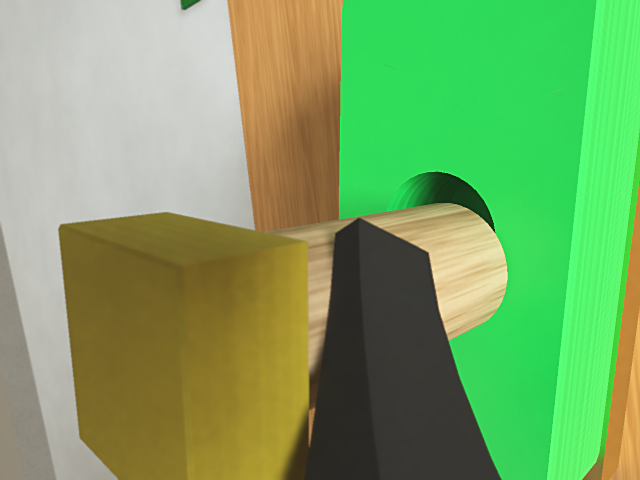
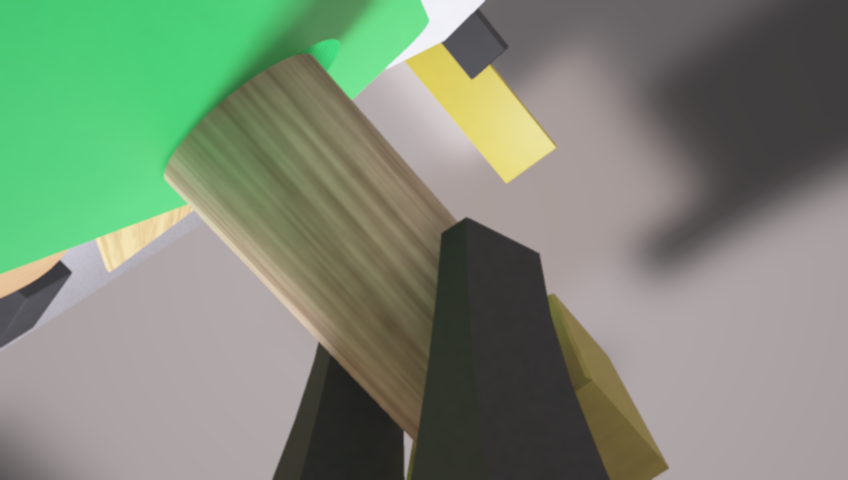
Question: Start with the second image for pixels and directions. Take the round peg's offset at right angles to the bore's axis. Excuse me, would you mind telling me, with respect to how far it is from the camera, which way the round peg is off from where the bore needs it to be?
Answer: Too near the camera
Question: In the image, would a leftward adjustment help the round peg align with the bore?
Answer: No
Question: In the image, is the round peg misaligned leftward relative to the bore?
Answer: Yes
